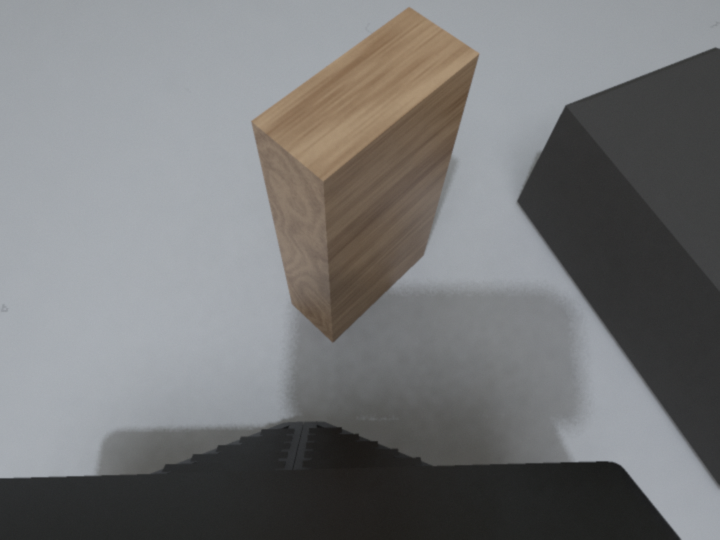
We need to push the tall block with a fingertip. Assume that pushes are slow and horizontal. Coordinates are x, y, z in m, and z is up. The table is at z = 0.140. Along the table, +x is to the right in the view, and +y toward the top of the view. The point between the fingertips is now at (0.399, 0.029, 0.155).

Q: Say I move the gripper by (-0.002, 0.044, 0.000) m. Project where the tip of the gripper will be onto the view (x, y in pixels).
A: (303, 283)

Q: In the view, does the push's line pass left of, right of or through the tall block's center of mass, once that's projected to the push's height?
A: Left of it

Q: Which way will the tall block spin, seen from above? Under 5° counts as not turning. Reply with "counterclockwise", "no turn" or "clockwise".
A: clockwise
